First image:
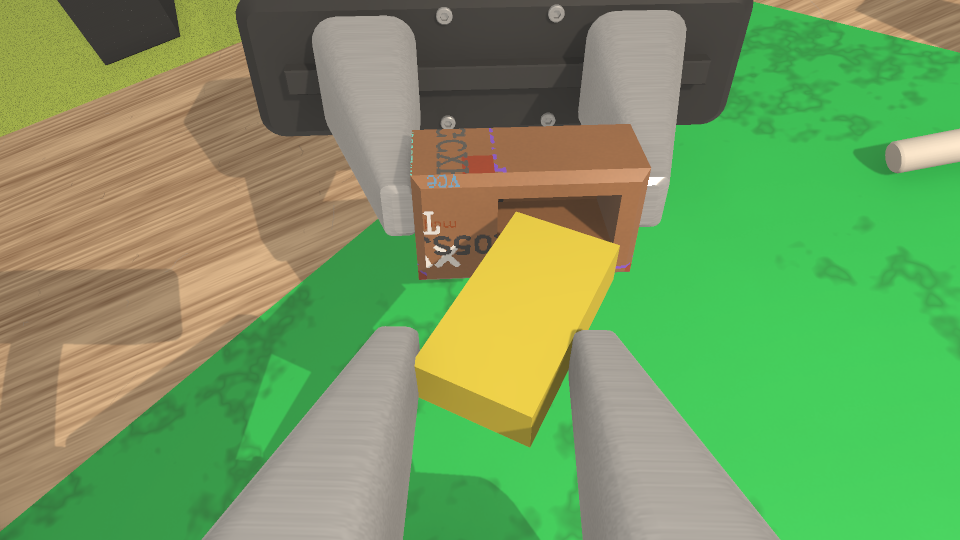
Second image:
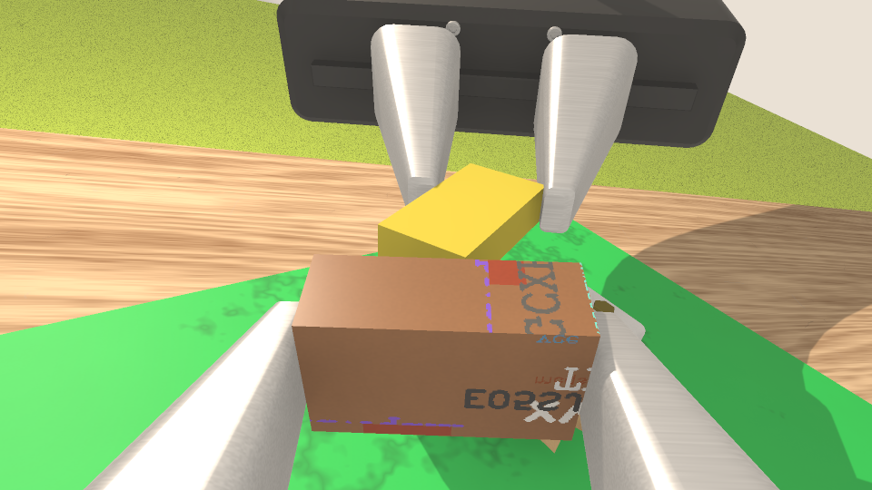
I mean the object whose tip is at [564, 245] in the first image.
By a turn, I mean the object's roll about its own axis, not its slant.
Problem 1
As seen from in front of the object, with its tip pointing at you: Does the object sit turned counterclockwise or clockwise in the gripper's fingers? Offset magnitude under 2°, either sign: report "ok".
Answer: ok
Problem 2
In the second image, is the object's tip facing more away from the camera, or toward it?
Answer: Toward
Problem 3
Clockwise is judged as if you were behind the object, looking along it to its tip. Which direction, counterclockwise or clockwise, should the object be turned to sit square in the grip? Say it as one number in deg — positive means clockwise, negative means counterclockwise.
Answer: 1
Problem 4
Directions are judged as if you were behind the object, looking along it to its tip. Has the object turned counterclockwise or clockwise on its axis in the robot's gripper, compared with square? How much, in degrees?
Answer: Counterclockwise, 1°
